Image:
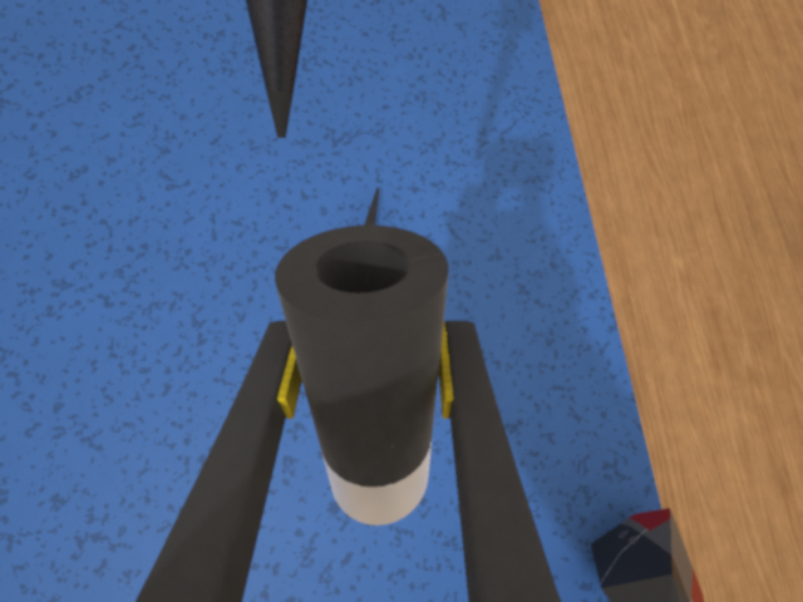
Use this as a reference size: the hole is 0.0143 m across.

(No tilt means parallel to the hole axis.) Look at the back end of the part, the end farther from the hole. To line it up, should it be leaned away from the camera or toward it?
Toward it

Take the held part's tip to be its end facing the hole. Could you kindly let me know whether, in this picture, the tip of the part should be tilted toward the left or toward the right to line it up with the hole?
The tip should be tilted toward the right.

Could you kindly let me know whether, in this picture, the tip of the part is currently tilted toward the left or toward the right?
The tip is tilted toward the left.

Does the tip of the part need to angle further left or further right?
Further right

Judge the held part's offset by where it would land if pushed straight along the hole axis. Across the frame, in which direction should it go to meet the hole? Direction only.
right

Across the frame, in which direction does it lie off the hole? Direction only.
left

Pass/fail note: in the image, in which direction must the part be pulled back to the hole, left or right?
Right

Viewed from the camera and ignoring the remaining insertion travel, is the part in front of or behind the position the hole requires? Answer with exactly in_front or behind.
behind

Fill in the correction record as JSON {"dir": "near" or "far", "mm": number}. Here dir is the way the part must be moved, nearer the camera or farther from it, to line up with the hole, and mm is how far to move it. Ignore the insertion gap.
{"dir": "near", "mm": 2.4}

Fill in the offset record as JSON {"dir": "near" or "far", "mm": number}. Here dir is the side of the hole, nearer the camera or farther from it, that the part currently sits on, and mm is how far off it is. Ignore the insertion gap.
{"dir": "far", "mm": 2.4}
